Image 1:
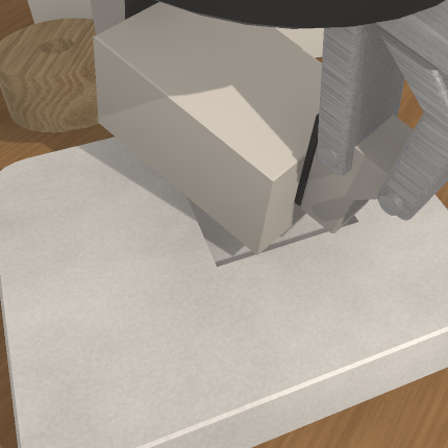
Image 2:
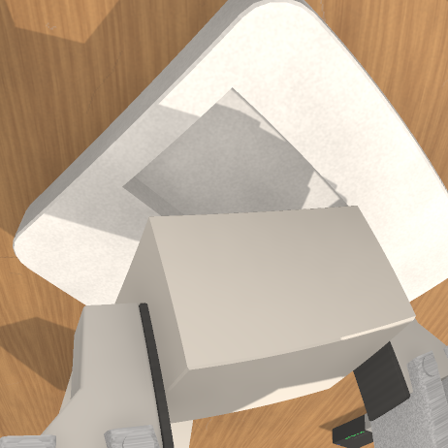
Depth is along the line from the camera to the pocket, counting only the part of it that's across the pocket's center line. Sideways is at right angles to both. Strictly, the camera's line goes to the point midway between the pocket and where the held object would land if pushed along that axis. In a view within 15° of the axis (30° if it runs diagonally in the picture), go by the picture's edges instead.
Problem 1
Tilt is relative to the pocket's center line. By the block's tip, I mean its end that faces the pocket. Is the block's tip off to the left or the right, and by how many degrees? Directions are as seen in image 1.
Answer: The left, 10°

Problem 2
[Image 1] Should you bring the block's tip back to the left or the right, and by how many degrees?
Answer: The right, 10°

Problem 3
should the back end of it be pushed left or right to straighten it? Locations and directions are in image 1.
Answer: left

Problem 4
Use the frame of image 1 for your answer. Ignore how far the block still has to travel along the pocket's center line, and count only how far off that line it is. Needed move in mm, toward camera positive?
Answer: -2 mm

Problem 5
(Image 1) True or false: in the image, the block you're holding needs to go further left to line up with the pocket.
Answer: False

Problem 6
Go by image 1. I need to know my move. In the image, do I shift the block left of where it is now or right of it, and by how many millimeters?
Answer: Right of it, 6 mm

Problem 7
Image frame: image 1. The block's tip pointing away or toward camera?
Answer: away

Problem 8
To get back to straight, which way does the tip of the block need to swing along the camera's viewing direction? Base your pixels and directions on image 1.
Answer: Toward the camera

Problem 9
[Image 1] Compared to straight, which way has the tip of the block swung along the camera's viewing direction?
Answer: Away from the camera

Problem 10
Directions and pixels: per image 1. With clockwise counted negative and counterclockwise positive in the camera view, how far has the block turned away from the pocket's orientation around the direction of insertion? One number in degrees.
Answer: +29°
